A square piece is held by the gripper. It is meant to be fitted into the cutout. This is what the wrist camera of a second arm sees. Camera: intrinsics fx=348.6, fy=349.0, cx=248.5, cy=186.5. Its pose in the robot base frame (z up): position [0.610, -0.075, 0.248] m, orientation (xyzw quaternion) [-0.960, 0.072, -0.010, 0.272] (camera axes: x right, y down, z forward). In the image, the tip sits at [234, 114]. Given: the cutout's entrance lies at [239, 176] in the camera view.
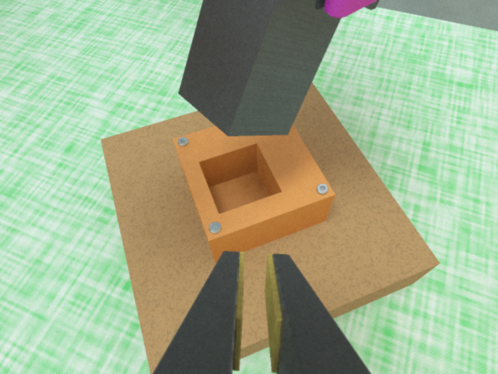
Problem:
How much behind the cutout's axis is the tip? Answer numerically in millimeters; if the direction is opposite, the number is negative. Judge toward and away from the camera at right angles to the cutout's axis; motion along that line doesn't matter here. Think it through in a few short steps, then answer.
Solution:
Tip at [234, 114], cutout at [239, 176]
Gap along the axis ≈ 53.2 mm
Pushed straight in, it lands at [239, 178]
Its miss has a component of 2.4 px toward the viewer
Scale that way ≈ 1.44 px/mm
Offset = 2.4 / 1.44 = 1.7 mm
So: -1.7
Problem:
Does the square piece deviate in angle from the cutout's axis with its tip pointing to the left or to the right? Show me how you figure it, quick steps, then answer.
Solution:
Tip at [234, 114]
30 mm back along its center line: [258, 48]
If it were straight, that would be at [229, 59]
The difference has a component of 30.4 px to the right
At about 2.54 px/mm, that's 30.4 / 2.54 = 12.0 mm
Its back end leans asin(12.0 / 30) = 24° that way, so its tip points to the left
So: Left
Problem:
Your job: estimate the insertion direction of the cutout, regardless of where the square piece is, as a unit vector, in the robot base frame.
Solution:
[0.00, 0.00, -1.00]
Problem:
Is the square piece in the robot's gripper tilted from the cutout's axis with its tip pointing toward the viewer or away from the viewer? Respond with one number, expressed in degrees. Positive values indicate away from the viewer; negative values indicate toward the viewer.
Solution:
-26
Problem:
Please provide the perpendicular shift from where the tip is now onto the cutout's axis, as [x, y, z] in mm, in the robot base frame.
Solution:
[0.1, 1.7, 0.0]
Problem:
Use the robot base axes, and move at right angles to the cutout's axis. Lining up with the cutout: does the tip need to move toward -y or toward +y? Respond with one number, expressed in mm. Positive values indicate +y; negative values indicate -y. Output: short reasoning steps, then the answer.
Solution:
Move to the right ≈ 0.0 mm, along [1.00, -0.06, 0.00]
Move away from the viewer ≈ 1.7 mm, along [0.06, 1.00, 0.00]
y: 0.0 × -0.06 + 1.7 × 1.0 = 1.7 mm
So: 1.7
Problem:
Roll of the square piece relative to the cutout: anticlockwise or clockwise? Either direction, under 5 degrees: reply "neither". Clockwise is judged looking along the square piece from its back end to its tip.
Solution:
Anticlockwise
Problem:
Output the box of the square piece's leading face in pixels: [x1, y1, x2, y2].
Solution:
[178, 93, 287, 136]
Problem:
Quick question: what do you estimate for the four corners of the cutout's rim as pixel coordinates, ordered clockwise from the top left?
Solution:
[198, 162], [256, 143], [282, 191], [218, 214]
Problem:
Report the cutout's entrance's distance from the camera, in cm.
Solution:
20.4 cm
